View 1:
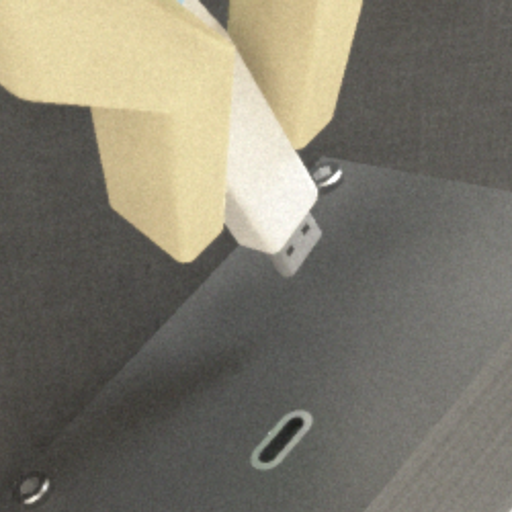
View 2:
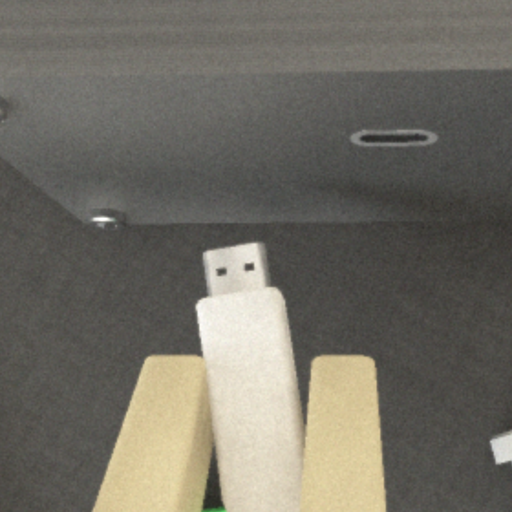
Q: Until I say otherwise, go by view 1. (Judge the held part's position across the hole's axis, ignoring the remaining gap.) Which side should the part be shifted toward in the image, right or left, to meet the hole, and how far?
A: Left, 13 mm

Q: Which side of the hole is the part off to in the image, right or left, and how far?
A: Right, 13 mm

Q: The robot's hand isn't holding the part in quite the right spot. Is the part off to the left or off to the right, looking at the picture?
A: It's off to the right.

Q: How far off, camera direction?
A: 19 mm too far from the camera.

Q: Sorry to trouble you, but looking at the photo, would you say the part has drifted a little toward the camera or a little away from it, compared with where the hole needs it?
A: away

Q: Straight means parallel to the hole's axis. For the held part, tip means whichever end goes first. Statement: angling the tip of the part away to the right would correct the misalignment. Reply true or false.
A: false

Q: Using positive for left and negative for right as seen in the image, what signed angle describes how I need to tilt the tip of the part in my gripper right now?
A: 8.1°

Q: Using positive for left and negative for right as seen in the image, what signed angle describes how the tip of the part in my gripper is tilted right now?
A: -8.1°

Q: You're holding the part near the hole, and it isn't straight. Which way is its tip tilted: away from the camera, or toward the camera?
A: away
